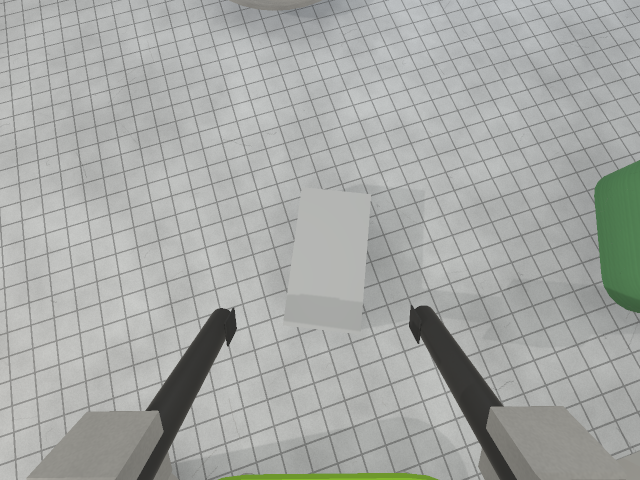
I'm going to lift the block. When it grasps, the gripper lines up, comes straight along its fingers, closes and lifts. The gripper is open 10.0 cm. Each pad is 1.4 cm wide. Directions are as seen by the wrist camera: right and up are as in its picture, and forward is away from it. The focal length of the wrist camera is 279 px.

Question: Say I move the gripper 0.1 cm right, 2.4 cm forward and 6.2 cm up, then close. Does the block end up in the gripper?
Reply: No

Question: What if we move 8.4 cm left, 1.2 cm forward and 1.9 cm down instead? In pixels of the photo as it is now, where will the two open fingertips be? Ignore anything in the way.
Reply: (106, 344) and (267, 342)

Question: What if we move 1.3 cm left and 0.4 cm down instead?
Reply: (213, 325) and (387, 322)

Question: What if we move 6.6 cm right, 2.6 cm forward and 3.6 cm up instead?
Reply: (346, 253) and (495, 251)

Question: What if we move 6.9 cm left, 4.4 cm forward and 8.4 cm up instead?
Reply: (160, 186) and (296, 184)

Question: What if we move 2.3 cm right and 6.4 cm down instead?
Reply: (275, 430) and (449, 428)

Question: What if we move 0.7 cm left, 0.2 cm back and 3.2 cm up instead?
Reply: (222, 263) and (399, 261)

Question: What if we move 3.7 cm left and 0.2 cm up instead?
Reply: (171, 314) and (344, 312)
